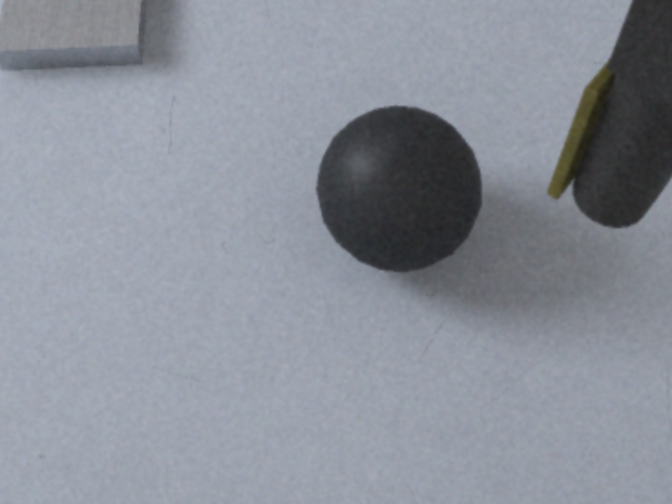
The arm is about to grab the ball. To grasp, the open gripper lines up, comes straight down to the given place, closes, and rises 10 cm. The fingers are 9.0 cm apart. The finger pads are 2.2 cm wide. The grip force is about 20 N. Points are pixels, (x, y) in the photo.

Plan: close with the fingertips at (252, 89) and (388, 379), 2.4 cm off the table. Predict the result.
It slips out as the fingers close.
